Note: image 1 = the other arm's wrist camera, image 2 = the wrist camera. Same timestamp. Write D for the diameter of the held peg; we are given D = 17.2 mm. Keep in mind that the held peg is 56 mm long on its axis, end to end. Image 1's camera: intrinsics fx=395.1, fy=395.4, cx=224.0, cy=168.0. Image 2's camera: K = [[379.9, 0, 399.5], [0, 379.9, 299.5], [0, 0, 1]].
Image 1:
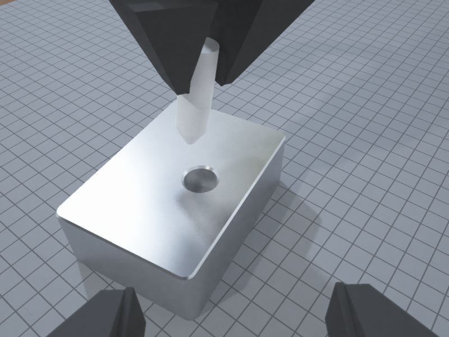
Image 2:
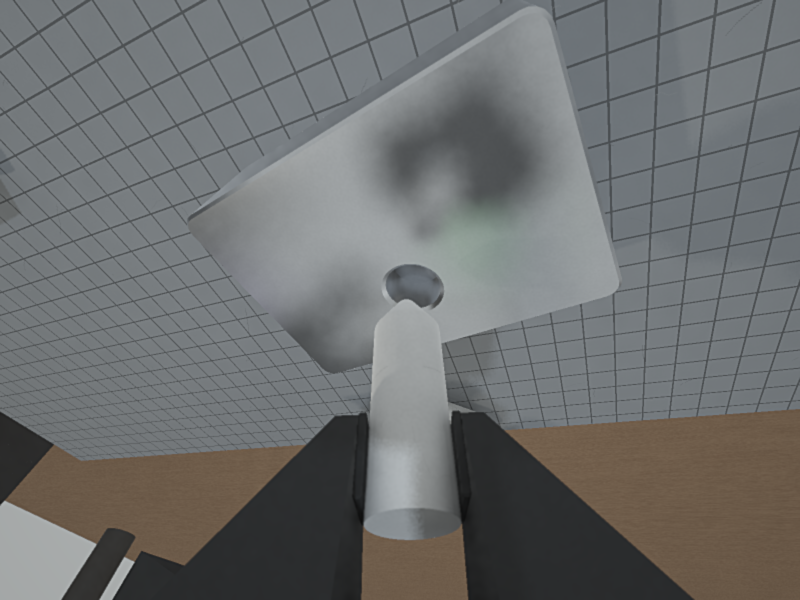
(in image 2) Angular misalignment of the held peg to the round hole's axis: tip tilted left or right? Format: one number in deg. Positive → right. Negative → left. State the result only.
-8

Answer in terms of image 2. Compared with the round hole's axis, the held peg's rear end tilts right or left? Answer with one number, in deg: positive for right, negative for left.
8

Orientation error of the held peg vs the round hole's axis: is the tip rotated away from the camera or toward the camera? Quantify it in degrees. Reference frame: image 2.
2° toward

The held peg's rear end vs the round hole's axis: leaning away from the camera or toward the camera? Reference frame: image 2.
Away

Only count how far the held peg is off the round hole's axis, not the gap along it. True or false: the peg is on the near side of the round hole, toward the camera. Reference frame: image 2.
True
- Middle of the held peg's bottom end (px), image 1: x=189, y=141
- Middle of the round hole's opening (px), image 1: x=200, y=178
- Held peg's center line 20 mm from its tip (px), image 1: x=193, y=111
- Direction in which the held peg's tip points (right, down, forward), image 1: [-0.14, 0.73, 0.67]
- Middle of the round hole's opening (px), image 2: x=412, y=289
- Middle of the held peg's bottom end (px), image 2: x=406, y=305
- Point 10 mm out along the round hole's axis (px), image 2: x=409, y=309
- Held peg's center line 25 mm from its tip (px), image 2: x=408, y=379
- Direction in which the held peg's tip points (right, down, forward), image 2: [-0.01, -0.68, 0.73]
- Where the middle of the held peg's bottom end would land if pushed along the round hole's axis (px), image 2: x=413, y=265
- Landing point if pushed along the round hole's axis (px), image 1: x=192, y=168

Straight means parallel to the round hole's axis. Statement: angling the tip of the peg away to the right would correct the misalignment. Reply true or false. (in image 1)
true

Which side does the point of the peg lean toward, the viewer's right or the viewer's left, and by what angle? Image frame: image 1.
The viewer's left, 8°
